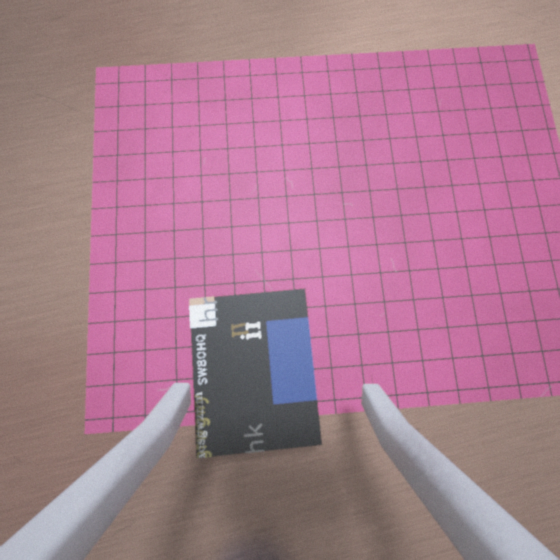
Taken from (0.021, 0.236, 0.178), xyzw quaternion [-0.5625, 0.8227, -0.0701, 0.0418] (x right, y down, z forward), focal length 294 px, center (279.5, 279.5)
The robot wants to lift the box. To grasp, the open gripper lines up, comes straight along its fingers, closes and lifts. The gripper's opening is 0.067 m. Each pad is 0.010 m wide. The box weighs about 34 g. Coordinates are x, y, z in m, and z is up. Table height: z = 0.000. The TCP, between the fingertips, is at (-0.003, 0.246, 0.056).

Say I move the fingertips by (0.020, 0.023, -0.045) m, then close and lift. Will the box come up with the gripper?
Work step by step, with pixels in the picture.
Open fingertips: (163, 356) and (285, 356)
Their height above the table: 0.011 m
Way in: a finger hits the box at (298, 388).
Answer: No

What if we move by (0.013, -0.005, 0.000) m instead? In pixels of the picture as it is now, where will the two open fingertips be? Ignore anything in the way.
(191, 357) and (359, 358)

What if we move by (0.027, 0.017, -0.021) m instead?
(151, 342) and (293, 343)

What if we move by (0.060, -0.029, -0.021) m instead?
(220, 244) and (354, 246)
